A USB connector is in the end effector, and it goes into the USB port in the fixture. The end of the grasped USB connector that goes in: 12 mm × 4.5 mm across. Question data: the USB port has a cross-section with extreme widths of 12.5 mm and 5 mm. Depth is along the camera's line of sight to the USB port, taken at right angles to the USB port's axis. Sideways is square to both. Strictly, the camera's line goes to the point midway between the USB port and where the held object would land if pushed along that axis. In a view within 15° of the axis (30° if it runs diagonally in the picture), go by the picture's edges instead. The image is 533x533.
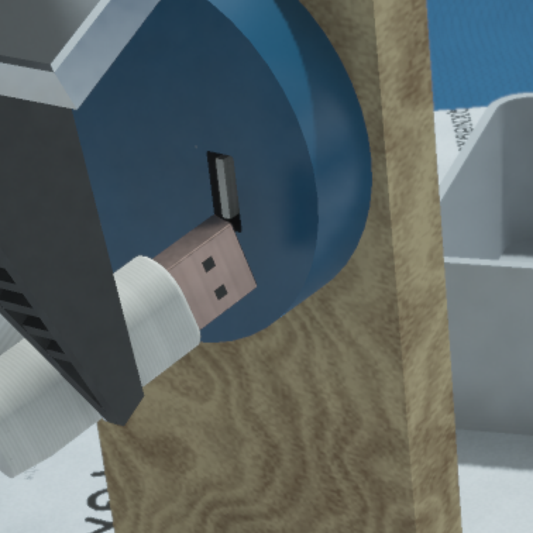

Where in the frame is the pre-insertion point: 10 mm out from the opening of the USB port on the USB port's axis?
[180, 219]
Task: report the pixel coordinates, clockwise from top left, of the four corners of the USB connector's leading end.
[213, 213], [232, 223], [258, 286], [240, 275]
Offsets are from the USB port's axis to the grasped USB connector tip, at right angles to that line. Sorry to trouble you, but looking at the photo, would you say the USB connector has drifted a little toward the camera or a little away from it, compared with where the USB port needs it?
toward
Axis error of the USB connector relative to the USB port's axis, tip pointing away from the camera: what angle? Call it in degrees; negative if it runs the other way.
-23.4
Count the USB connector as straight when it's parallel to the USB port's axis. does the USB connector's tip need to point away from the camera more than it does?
yes
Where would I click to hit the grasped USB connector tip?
[236, 250]
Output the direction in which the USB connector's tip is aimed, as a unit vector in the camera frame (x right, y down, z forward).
[0.69, -0.57, 0.45]
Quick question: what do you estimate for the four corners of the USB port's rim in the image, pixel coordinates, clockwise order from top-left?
[206, 150], [233, 156], [242, 233], [215, 226]
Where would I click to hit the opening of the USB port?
[224, 192]
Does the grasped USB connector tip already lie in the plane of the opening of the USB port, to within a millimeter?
no
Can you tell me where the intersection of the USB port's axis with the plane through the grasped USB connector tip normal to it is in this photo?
[191, 212]
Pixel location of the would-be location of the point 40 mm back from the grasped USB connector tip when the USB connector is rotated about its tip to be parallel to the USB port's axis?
[43, 378]
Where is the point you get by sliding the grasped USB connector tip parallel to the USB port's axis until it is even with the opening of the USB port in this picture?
[268, 228]
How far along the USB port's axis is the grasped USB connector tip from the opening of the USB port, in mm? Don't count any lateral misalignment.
8 mm
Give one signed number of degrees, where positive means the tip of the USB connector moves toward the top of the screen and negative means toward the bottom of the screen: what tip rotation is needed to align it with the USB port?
-3.2
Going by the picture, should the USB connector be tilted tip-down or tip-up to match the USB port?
tip-down
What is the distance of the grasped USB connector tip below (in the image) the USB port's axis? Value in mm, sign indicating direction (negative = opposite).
8
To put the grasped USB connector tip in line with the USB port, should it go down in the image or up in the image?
up
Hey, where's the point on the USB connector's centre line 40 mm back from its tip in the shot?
[9, 419]
